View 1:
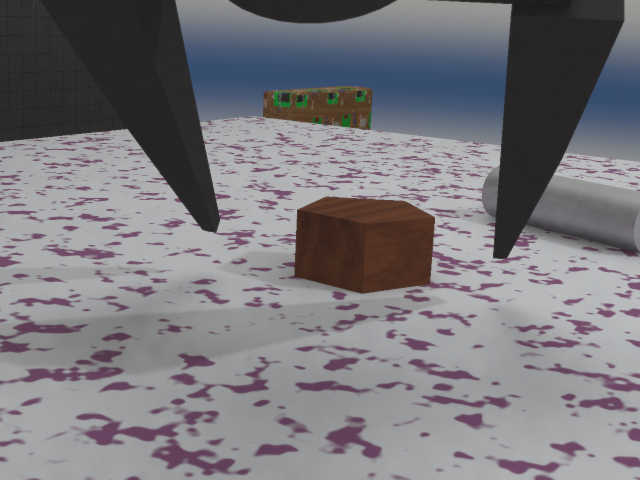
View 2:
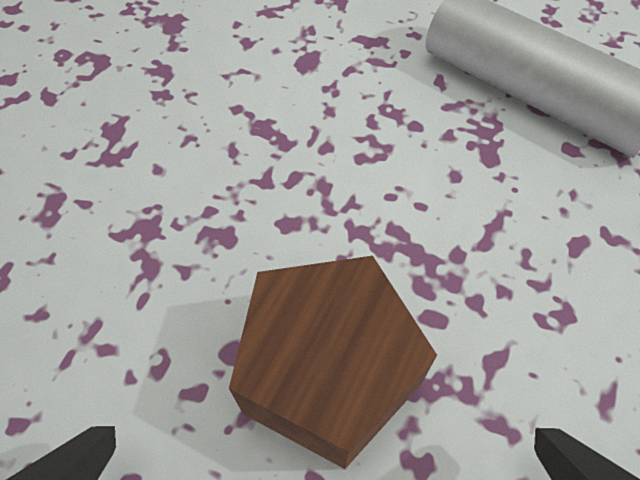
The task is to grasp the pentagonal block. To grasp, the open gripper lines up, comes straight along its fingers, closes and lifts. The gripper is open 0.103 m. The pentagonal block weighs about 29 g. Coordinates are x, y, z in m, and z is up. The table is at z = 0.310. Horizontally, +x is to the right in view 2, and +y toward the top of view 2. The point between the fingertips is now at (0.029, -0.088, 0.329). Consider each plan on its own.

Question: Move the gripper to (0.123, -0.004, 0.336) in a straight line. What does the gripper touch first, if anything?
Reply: The pentagonal block

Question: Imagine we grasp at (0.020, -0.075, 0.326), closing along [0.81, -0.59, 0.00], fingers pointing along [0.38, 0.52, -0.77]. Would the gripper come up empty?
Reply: No.

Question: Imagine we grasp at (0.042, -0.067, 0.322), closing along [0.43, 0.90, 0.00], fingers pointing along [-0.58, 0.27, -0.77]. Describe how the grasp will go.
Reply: It's held firmly, and lifts cleanly.
